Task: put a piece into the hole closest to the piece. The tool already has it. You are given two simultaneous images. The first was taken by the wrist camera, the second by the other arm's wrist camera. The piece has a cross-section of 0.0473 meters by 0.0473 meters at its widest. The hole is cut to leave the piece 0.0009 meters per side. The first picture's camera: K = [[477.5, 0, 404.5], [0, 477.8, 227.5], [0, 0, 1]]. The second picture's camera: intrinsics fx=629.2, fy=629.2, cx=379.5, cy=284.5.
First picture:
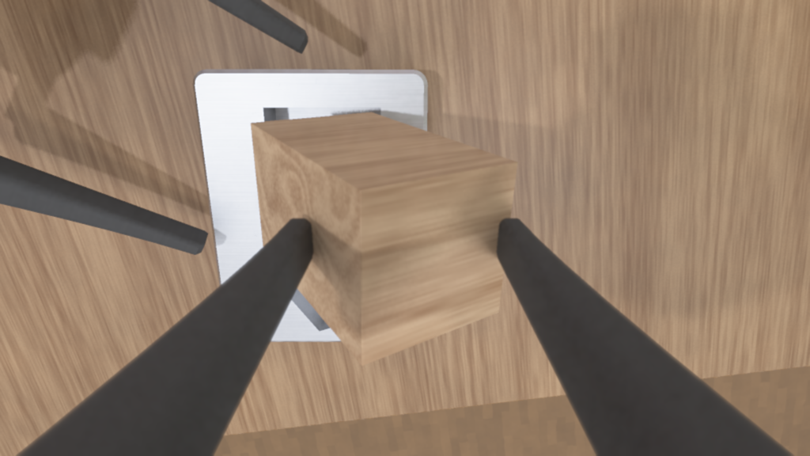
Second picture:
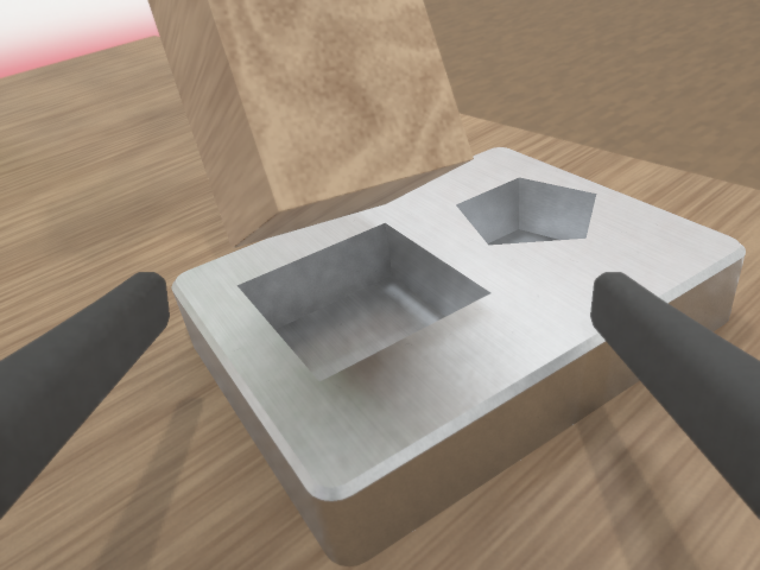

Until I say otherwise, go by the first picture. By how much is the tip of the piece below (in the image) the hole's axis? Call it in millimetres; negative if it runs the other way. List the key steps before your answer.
Tip at (317,178), hole at (324,165)
Gap along the axis ≈ 23.7 mm
Pushed straight in, it lands at (327,166)
Its miss has a component of 1.1 px down in the image
Scale that way ≈ 2.29 px/mm
Offset = 1.1 / 2.29 = 0.5 mm
Final answer: 0.5

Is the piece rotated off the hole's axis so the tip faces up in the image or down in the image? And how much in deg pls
Up, 5 degrees

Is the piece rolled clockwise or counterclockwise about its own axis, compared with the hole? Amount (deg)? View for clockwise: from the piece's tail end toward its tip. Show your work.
Across its tip, its midline runs from (314,116) to (320,234)
Matched to the hole, that would run from (314,116) to (320,234)
So it's rolled about 0°
Final answer: 0 degrees

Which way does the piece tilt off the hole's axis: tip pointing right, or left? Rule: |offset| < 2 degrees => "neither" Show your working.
Tip at (317,178)
50 mm back along its center line: (384,223)
If it were straight, that would be at (287,216)
The difference has a component of 92.1 px right
At about 3.37 px/mm, that's 92.1 / 3.37 = 27.3 mm
Its tail end leans asin(27.3 / 50) = 33° that way, so its tip points left
Final answer: Left
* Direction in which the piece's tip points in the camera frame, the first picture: [-0.55, -0.35, 0.76]
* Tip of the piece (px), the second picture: (343,207)
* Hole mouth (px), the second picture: (357,289)
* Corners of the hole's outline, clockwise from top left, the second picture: (236,285), (385,222), (491,293), (319,381)
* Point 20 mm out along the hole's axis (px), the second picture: (346,222)
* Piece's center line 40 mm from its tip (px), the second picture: (291,48)
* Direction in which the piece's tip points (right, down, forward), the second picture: [0.31, 0.95, 0.04]
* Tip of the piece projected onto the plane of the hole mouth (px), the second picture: (357,286)

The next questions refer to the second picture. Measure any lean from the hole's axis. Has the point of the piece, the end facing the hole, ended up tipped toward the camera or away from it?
Toward the camera

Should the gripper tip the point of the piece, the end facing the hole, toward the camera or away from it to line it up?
Away from it

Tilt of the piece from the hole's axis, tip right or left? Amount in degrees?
Right, 9 degrees
